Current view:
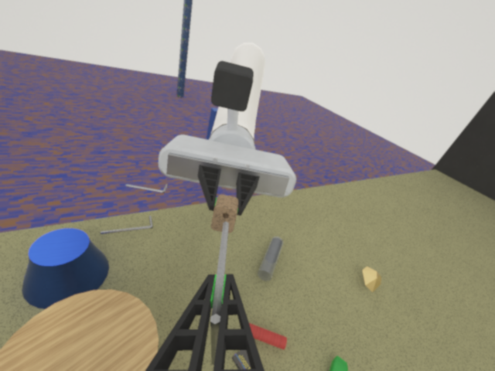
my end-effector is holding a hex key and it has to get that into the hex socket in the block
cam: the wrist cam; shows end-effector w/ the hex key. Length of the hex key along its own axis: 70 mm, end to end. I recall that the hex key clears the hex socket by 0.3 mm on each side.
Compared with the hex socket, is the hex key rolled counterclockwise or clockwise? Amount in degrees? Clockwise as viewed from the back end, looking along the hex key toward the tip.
Can't tell exactly from this view: probably between 12° clockwise and 34° counterclockwise. I'd look again from closer, or from another side.
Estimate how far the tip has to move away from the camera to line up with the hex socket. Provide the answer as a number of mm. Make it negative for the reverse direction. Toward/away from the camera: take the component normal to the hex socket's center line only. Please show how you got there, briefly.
Tip at (226, 223), hex socket at (225, 216)
Gap along the axis ≈ 10.9 mm
Pushed straight in, it lands at (227, 215)
Its miss has a component of 1.2 px toward the camera
Scale that way ≈ 1.25 px/mm
Offset = 1.2 / 1.25 = 1.0 mm
So: 1.0
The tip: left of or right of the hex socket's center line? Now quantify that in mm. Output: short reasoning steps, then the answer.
Tip at (226, 223), hex socket at (225, 216)
Gap along the axis ≈ 10.9 mm
Pushed straight in, it lands at (227, 215)
Its miss has a component of 1.8 px right
Scale that way ≈ 1.44 px/mm
Offset = 1.8 / 1.44 = 1.2 mm
So: right, 1.2 mm
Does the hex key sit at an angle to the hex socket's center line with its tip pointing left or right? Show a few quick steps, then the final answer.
Tip at (226, 223)
50 mm back along its center line: (219, 285)
If it were straight, that would be at (215, 284)
The difference has a component of 4.2 px right
At about 2.23 px/mm, that's 4.2 / 2.23 = 1.9 mm
Its back end leans asin(1.9 / 50) = 2° that way, so its tip points left
So: left
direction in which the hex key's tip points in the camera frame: [-0.03, -0.40, 0.92]
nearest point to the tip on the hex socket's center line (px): (223, 224)
